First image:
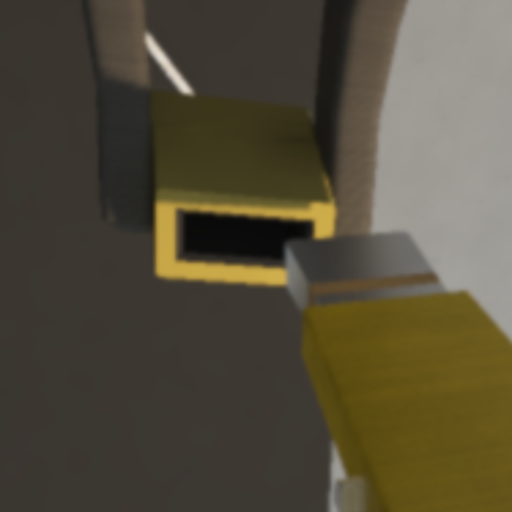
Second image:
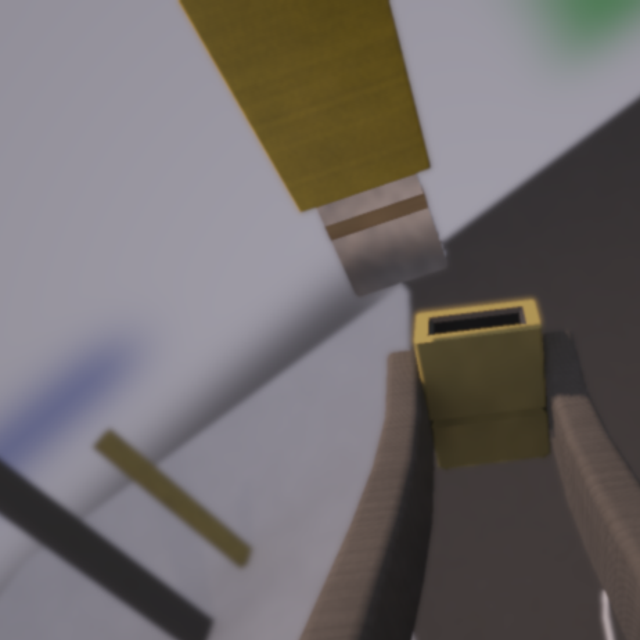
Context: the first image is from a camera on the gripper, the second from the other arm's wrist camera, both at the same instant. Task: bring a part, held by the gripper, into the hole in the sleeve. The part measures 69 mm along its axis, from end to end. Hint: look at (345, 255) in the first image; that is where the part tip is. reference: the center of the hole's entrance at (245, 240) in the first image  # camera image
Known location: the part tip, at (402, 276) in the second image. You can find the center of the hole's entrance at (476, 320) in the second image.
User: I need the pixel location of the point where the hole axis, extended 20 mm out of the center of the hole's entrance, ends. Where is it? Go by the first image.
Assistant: (260, 325)

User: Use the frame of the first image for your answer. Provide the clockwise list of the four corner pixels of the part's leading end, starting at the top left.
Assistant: (287, 240), (403, 231), (400, 269), (287, 279)

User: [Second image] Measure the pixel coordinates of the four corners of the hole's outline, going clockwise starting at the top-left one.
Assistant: (432, 318), (518, 308), (521, 322), (432, 333)

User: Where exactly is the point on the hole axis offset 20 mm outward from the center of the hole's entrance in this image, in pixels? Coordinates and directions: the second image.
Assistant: (461, 211)

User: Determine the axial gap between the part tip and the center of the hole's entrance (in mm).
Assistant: 12 mm

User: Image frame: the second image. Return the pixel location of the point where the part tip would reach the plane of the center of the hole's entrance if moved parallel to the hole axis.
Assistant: (415, 342)

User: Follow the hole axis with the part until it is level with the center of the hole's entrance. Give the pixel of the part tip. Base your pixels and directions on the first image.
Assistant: (332, 205)

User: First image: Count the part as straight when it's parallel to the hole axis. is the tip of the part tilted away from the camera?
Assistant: no

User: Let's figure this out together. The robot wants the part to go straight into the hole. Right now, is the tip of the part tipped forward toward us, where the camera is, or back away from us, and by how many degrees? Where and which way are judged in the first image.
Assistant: Forward toward us, 2.6 degrees.

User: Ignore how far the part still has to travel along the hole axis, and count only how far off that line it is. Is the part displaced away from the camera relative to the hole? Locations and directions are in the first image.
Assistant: No

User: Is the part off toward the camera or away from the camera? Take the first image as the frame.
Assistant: toward the camera

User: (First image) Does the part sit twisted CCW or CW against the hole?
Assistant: It sits twisted 4.1° CCW.

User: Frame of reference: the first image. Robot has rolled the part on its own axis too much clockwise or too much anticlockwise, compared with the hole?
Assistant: anticlockwise
